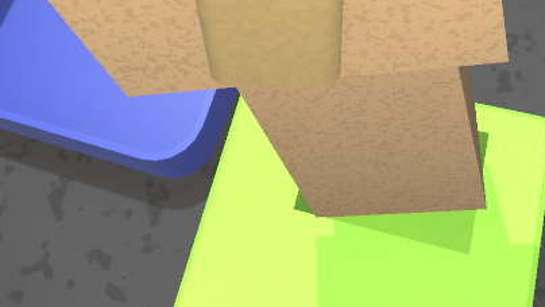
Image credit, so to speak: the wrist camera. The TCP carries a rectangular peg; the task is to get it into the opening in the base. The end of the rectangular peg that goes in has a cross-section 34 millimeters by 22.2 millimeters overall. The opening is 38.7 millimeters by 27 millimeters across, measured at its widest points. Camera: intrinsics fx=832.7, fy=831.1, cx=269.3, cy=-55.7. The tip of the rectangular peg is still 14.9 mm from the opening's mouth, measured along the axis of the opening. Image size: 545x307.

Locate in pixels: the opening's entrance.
[391, 171]

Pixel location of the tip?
[397, 161]

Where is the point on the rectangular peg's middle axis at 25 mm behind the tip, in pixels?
[376, 104]

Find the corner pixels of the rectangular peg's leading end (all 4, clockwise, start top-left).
[318, 118], [475, 106], [486, 209], [316, 217]

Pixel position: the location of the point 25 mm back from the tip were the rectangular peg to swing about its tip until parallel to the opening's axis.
[391, 121]

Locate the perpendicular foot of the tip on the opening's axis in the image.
[388, 151]

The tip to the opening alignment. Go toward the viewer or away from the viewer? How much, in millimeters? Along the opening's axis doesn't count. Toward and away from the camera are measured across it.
Away, 2.3 mm

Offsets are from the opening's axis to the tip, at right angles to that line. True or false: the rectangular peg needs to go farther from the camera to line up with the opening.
True

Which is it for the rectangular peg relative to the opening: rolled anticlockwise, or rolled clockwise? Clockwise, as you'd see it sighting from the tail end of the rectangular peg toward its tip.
Anticlockwise

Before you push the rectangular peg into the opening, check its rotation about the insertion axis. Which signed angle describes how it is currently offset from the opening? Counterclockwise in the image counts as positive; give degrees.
+15.0°

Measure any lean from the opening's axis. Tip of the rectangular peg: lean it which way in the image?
Left

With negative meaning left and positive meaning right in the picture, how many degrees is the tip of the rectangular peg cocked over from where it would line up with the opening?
5.3°

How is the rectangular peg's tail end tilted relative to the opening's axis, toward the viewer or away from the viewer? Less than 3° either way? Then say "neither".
Away
